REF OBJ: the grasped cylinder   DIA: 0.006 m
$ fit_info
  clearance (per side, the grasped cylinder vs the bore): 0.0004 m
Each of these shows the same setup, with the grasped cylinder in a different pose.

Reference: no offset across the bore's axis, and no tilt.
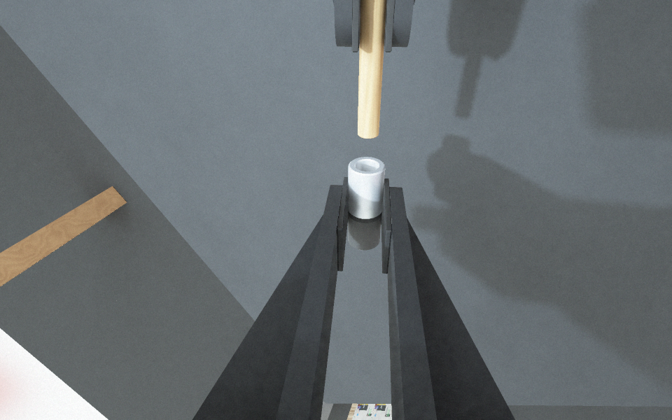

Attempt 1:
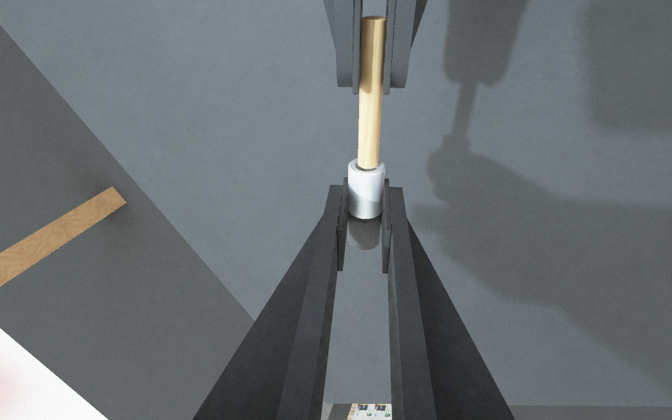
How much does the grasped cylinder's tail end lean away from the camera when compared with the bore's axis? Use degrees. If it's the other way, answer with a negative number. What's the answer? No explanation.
0
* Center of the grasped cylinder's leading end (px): [367, 164]
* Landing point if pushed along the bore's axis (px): [367, 165]
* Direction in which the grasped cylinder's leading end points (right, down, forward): [0.02, 0.80, 0.60]

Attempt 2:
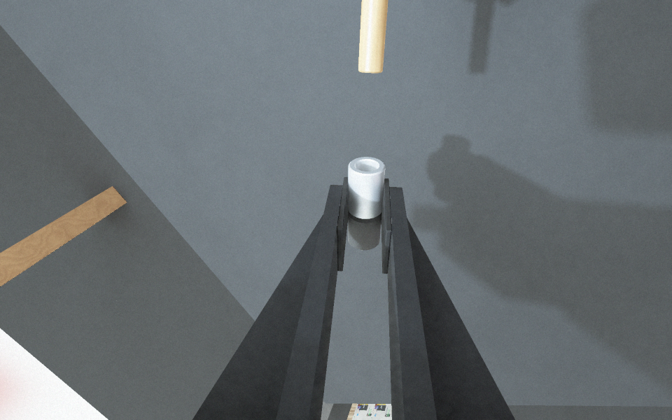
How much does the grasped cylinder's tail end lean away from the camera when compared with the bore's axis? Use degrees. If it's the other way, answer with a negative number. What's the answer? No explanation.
12
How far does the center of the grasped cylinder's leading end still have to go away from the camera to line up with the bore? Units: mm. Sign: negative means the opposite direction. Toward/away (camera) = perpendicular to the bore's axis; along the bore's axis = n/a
4
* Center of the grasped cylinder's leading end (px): [370, 72]
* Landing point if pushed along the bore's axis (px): [366, 171]
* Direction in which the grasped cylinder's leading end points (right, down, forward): [-0.03, 0.91, 0.42]
